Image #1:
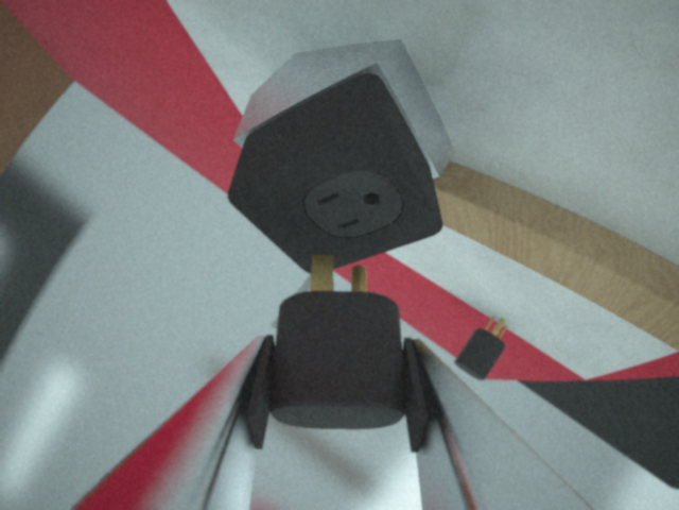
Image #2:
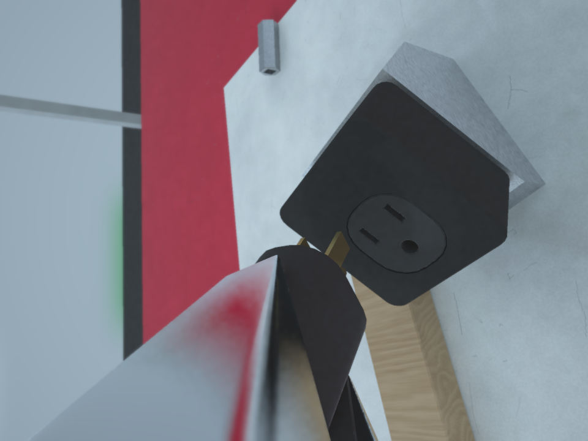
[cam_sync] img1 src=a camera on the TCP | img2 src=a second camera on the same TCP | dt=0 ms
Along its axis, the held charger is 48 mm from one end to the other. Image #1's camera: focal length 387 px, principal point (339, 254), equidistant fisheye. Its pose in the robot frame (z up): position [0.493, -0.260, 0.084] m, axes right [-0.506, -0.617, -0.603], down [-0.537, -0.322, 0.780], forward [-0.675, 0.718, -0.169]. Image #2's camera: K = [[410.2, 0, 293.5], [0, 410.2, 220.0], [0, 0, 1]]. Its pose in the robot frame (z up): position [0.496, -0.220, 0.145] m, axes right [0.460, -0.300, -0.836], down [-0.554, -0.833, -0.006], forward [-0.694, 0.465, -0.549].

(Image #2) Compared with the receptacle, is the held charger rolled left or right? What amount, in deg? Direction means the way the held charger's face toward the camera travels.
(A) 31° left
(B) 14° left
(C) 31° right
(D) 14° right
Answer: C

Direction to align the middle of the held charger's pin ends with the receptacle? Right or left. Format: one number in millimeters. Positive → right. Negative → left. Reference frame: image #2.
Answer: 14.4

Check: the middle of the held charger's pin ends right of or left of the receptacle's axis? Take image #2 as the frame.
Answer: Left

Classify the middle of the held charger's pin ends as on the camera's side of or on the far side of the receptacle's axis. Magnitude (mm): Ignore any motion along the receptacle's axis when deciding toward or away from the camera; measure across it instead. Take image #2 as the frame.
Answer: Far side, 7.5 mm

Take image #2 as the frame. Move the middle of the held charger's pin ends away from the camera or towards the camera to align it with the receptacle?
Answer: Towards

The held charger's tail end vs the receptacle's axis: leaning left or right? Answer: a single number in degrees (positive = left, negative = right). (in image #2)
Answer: 0
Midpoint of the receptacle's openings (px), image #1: (353, 206)
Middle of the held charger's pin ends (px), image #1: (339, 268)
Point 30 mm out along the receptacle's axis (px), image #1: (354, 290)
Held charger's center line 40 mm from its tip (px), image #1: (337, 391)
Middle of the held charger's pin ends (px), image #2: (332, 255)
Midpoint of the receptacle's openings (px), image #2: (394, 235)
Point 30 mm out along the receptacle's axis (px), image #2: (367, 306)
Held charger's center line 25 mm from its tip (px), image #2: (299, 316)
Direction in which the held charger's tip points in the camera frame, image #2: [0.40, -0.57, 0.72]
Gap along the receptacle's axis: 11.5 mm
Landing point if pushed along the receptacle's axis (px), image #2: (344, 233)
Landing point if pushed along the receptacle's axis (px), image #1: (340, 240)

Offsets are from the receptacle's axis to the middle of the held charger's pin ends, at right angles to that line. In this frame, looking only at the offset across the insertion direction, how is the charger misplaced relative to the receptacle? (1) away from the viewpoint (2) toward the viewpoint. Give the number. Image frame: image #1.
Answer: 1

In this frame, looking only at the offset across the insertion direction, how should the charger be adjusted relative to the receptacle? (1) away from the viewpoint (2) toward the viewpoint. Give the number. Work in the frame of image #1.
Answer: 2
